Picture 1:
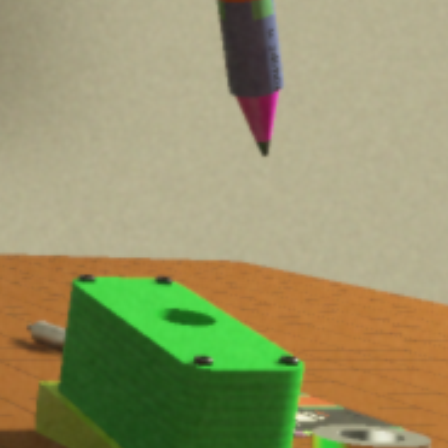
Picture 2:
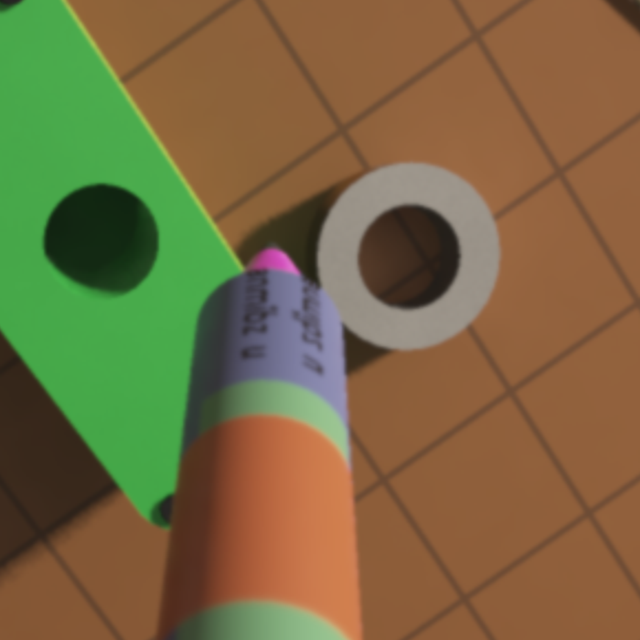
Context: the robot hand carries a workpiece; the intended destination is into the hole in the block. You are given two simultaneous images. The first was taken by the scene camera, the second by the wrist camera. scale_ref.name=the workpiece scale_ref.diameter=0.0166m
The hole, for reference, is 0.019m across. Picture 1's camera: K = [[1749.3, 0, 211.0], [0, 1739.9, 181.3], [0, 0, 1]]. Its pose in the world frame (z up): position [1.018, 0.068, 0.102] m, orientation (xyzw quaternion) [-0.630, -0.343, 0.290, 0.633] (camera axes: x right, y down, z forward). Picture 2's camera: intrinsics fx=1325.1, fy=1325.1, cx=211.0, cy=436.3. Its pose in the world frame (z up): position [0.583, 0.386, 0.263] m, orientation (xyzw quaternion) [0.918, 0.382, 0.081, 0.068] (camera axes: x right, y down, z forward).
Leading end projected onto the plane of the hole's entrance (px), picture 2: [198, 191]
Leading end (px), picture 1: [265, 155]
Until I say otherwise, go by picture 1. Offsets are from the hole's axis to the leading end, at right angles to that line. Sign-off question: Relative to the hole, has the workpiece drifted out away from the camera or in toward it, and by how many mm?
Out away from the camera, 6.4 mm
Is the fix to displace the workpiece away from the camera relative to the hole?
No
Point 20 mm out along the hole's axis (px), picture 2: [116, 265]
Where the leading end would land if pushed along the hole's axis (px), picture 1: [240, 320]
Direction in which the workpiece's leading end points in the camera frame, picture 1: [0.13, 0.91, 0.39]
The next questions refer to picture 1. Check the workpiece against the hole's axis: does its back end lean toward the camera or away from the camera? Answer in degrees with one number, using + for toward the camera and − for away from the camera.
14
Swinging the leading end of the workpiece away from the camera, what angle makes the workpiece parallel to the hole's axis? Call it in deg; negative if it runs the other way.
-14
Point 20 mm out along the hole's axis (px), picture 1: [194, 253]
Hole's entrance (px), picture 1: [185, 317]
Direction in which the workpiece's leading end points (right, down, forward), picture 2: [0.05, -0.55, 0.83]
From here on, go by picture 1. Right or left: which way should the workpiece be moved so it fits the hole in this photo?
left
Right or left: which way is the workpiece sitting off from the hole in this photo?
right
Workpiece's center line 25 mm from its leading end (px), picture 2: [268, 346]
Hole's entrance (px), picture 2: [101, 242]
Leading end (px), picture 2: [271, 248]
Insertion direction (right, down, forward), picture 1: [-0.14, 0.98, 0.17]
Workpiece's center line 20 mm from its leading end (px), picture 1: [257, 94]
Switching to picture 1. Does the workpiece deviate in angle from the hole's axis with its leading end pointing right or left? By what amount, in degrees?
15° right
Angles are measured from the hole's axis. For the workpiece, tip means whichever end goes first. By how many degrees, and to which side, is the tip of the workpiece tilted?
15° to the right
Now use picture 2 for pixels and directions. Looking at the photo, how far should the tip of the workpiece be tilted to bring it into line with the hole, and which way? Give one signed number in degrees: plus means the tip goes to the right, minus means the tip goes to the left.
-13°
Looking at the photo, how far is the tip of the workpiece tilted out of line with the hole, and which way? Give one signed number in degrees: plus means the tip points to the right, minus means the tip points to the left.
13°
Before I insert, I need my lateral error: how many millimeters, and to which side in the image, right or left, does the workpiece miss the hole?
16.1 mm, right
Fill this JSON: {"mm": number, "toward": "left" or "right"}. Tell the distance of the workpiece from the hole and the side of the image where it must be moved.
{"mm": 16.1, "toward": "left"}
